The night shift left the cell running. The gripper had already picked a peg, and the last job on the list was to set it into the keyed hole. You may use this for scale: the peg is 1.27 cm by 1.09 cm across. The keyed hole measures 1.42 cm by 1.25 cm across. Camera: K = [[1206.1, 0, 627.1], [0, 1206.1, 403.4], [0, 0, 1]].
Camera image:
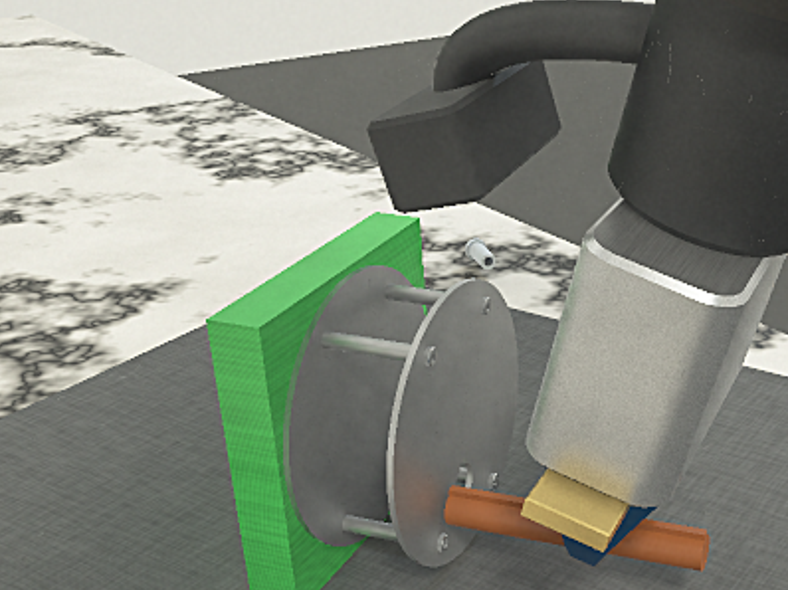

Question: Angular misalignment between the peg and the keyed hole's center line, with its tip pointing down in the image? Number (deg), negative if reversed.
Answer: +1
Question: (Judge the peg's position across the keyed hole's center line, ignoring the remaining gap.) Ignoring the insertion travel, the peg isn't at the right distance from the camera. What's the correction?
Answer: Move it farther from the camera.
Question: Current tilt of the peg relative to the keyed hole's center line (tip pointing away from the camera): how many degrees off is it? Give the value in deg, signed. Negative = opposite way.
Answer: -1
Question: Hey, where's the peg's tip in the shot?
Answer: (451, 507)
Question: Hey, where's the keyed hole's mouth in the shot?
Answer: (464, 482)
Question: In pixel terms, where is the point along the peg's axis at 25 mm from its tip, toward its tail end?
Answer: (528, 521)
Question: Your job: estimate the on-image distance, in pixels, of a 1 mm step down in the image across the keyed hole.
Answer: 3.2
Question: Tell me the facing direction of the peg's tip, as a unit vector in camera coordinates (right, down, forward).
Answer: [-0.96, -0.14, 0.24]
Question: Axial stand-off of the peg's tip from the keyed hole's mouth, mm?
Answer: 1.7 mm
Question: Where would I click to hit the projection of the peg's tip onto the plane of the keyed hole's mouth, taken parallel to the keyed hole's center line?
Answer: (446, 506)
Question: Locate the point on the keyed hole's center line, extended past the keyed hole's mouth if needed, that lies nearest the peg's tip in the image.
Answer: (469, 483)
